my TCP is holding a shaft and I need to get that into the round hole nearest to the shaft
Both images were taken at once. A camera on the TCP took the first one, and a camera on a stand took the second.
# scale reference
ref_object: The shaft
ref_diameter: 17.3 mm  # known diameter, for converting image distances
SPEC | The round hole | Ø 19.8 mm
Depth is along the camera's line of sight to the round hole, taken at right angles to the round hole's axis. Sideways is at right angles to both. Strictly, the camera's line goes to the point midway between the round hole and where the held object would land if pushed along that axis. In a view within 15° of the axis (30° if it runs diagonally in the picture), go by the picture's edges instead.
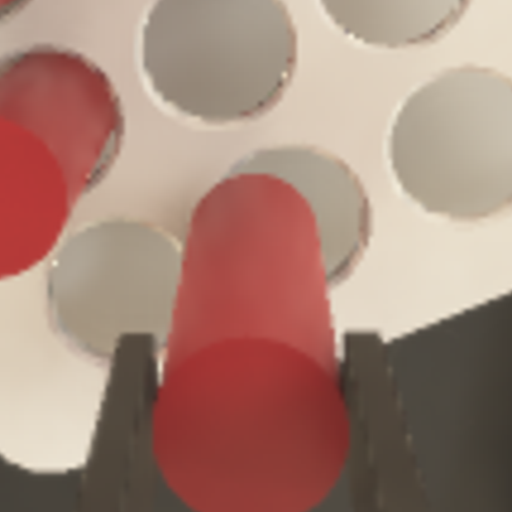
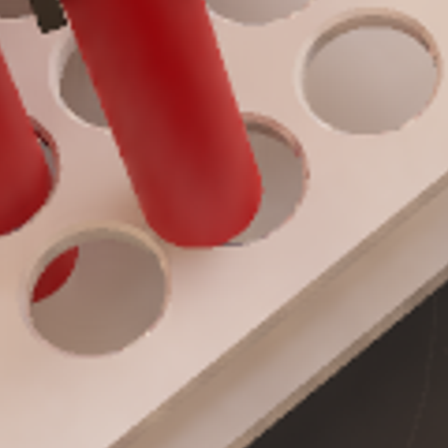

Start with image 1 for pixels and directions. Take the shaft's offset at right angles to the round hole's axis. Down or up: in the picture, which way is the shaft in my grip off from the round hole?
down

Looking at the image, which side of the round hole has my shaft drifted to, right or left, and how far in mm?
Left, 4.9 mm

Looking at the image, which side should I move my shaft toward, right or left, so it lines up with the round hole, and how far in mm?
Right, 4.9 mm

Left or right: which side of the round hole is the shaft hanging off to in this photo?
left
